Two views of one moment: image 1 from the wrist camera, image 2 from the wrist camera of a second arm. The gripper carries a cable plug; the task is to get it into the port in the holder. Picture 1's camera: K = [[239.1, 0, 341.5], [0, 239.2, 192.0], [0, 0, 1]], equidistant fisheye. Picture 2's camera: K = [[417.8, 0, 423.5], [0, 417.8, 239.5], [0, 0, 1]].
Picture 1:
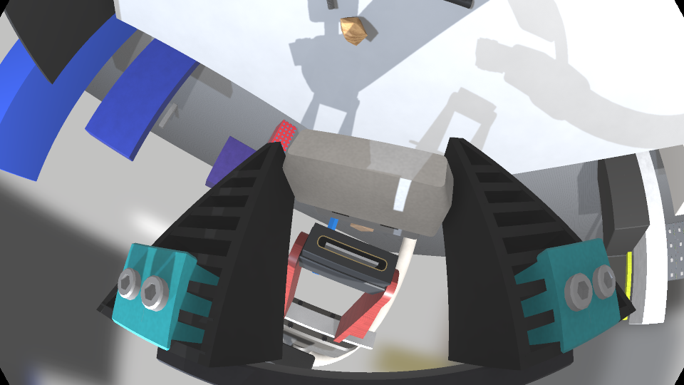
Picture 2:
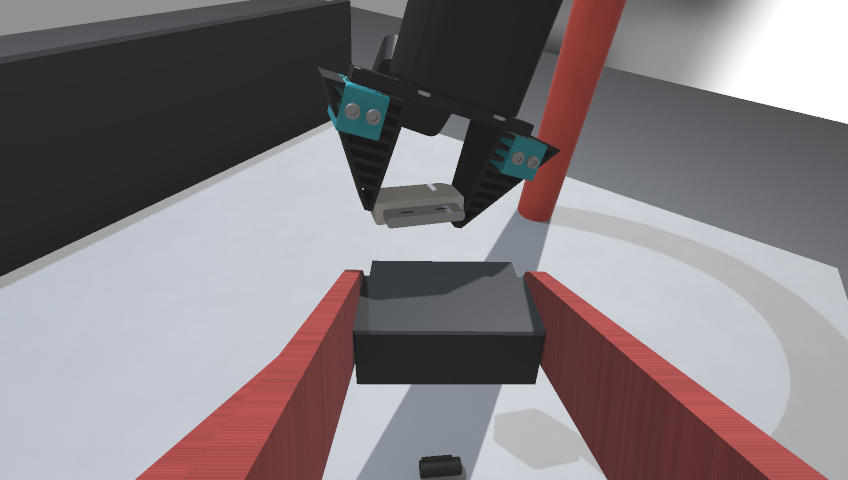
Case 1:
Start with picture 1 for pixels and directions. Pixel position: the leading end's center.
(366, 220)

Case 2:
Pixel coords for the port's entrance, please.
(352, 253)

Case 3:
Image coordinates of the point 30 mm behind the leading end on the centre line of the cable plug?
(365, 155)

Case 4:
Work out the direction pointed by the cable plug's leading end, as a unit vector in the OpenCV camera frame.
[0.09, 0.57, 0.82]

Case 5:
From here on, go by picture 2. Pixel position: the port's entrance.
(441, 280)

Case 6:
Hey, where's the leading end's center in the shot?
(427, 219)

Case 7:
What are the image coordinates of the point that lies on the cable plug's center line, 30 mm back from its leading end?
(409, 194)

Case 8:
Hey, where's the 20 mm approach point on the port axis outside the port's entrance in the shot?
(438, 251)

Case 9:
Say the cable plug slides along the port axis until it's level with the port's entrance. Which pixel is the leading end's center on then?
(430, 276)

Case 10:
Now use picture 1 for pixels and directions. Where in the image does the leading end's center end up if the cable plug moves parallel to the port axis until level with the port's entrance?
(344, 254)

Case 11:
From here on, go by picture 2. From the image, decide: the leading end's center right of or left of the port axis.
Left

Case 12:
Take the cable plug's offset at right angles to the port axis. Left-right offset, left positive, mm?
3.6 mm

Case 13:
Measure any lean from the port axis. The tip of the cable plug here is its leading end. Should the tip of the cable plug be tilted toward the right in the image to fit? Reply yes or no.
no

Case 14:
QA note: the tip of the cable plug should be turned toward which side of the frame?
Left

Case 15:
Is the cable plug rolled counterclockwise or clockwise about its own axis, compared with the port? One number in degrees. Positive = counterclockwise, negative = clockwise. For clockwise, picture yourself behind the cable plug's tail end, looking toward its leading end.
0

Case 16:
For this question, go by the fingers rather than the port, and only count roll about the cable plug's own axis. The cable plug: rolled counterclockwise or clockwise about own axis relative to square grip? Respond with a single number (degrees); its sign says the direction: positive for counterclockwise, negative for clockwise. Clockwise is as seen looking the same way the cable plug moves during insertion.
-18

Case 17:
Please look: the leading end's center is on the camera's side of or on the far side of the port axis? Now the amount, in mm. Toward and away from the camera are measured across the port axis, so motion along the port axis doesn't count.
Camera's side, 2.2 mm
